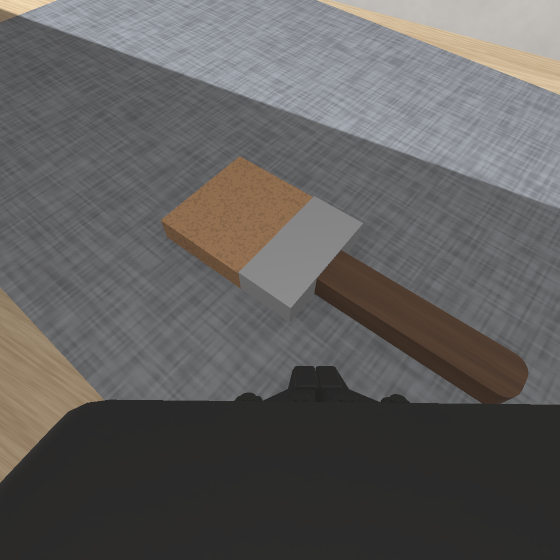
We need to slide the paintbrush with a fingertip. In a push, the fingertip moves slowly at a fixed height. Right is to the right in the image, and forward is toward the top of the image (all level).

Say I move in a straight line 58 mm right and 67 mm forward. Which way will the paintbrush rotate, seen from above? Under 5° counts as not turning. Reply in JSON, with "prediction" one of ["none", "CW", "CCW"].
{"prediction": "CCW"}

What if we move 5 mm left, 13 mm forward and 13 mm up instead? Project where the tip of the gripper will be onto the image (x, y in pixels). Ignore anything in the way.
(301, 336)

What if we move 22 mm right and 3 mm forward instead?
(374, 376)
